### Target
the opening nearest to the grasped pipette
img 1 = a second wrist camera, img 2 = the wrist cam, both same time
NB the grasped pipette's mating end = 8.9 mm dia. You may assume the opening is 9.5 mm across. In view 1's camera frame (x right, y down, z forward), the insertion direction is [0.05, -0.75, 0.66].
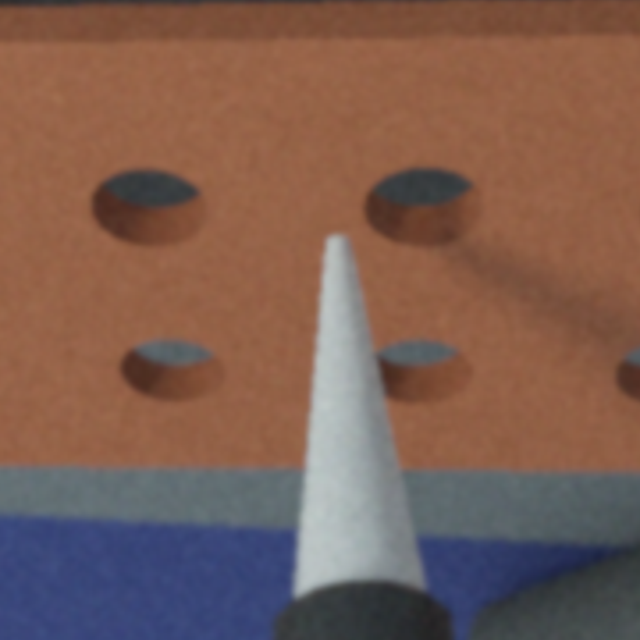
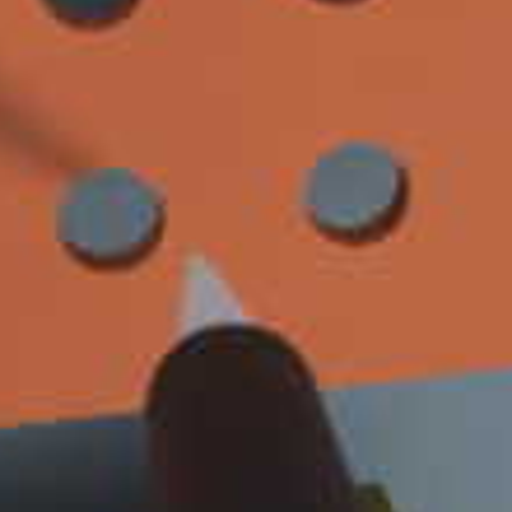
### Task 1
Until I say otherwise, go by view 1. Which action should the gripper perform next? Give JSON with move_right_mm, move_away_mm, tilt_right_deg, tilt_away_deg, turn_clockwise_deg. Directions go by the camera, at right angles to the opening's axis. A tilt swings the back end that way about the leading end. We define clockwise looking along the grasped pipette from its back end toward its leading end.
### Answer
{"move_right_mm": 6.6, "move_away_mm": 2.5, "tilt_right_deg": -3, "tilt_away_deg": -5, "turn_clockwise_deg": 0}
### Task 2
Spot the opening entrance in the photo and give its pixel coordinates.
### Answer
(423,207)
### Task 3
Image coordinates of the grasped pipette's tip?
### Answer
(338,242)
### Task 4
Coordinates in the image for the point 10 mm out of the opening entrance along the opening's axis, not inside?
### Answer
(427,306)
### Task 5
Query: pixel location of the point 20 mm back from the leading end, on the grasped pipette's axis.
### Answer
(353,477)
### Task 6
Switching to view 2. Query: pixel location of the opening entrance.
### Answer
(111,220)
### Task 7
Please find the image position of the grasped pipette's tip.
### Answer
(197,264)
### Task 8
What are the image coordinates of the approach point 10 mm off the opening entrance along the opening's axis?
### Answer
(122,267)
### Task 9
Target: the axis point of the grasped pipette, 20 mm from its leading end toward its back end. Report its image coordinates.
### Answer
(218,351)
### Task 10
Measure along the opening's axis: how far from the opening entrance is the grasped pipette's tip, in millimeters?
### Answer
6 mm
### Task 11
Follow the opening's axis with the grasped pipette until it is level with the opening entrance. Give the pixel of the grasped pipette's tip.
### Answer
(188,238)
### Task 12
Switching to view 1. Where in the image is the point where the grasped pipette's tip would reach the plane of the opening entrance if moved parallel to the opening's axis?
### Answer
(339,188)
